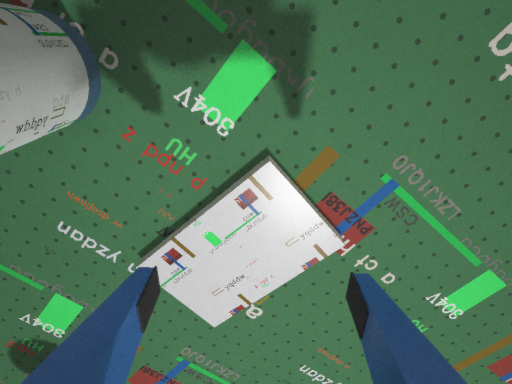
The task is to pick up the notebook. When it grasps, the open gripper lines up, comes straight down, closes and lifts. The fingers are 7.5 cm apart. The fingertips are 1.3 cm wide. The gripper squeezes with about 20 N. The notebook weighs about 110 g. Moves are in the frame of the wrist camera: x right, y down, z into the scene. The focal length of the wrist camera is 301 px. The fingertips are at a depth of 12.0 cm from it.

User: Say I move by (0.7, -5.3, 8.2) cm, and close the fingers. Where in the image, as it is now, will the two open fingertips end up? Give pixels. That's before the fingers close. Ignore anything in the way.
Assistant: (209, 163) and (321, 167)

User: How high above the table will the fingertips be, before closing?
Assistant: 0.5 cm

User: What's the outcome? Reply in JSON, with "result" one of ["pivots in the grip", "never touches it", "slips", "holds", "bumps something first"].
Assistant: {"result": "slips"}

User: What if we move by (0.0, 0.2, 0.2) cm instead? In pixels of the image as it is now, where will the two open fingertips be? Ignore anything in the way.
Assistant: (160, 283) and (346, 288)

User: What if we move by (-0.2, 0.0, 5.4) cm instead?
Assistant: (185, 251) and (315, 255)
